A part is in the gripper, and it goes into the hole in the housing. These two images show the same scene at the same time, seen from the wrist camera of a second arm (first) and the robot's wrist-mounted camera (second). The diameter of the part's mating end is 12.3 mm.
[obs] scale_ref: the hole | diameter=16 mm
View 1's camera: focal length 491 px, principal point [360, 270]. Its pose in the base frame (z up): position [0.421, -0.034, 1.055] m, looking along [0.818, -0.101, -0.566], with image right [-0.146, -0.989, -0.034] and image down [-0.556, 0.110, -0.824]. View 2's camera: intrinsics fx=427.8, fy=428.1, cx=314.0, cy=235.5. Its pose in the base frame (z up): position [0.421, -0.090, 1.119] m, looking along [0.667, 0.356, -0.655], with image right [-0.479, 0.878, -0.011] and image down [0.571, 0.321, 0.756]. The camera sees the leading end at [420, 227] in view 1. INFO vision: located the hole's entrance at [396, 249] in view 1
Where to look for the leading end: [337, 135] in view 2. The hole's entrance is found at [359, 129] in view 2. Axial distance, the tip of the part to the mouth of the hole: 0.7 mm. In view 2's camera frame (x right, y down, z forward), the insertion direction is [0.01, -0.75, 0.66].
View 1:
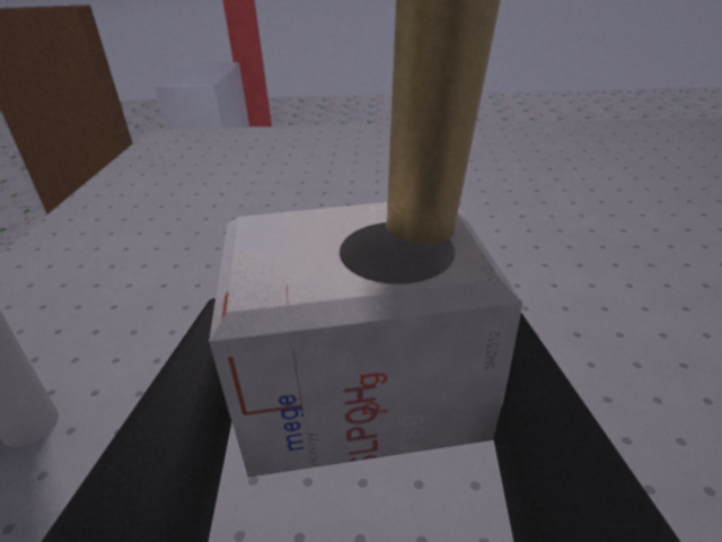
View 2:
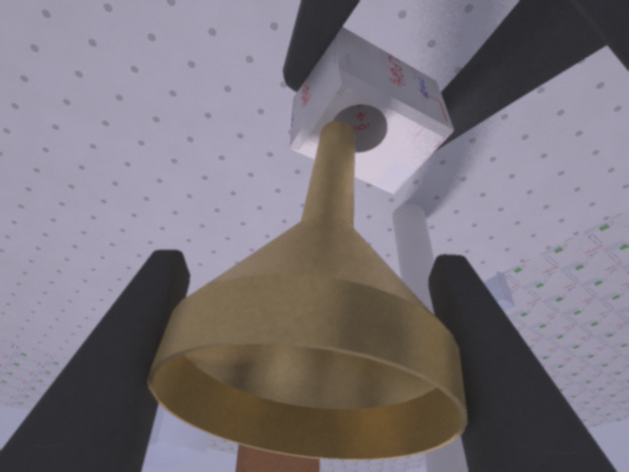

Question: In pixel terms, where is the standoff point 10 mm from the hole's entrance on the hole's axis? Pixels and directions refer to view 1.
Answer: [397, 183]
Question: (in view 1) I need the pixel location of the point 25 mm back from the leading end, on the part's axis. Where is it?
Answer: [442, 38]
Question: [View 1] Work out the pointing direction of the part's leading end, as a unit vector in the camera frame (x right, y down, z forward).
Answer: [-0.05, 0.85, 0.52]
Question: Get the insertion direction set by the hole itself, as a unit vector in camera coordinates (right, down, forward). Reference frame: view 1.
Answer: [0.03, 0.82, 0.57]
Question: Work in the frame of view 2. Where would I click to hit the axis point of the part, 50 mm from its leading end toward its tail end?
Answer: [320, 282]
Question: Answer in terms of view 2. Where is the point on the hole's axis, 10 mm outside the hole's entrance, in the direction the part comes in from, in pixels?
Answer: [361, 152]
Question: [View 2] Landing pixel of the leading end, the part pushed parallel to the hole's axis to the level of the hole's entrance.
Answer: [337, 134]
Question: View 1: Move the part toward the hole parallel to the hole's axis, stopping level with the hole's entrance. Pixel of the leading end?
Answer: [419, 231]
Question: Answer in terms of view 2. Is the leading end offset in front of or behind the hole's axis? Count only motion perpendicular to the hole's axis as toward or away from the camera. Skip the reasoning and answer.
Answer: Behind
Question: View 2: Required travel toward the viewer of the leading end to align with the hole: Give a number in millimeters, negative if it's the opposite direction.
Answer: +0.9
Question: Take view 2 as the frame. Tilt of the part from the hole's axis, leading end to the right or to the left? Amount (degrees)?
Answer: Right, 6°
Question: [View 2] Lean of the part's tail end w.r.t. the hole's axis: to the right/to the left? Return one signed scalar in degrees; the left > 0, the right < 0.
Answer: +6
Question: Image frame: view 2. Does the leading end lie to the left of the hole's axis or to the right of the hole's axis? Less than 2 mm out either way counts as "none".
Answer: Left
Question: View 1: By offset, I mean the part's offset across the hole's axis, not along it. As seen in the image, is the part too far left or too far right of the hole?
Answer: Too far right
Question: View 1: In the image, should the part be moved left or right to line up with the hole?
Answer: Left
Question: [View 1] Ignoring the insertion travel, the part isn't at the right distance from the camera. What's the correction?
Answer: Bring it closer to the camera.
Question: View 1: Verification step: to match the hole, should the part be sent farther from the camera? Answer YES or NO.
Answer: NO
